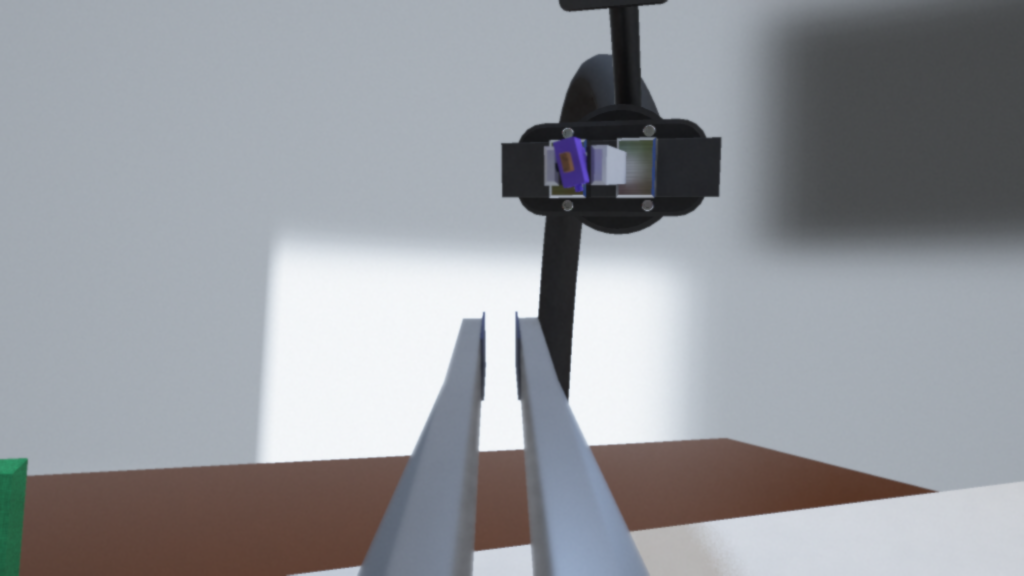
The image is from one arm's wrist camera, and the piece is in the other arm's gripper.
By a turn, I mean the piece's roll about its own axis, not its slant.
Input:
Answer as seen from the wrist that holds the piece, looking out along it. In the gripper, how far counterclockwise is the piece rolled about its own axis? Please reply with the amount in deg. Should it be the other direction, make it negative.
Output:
-14
